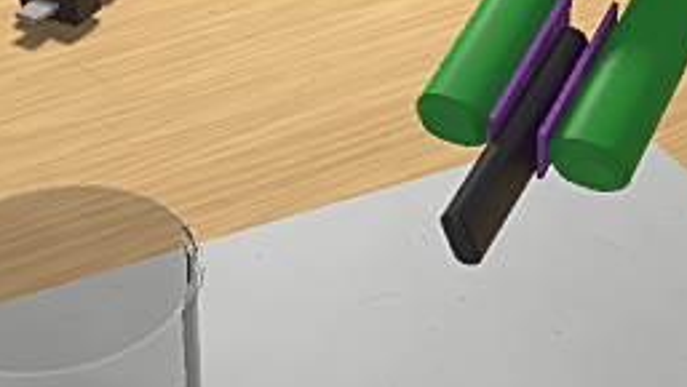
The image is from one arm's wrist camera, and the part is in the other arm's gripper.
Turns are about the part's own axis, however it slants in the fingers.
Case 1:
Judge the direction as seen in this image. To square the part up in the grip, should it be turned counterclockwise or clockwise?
Clockwise

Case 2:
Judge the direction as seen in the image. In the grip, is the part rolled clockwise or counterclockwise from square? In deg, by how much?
Counterclockwise, 17°

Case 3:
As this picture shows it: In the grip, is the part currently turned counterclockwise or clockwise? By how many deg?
Counterclockwise, 17°

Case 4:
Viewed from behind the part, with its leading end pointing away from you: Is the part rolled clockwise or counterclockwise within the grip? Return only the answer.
Clockwise
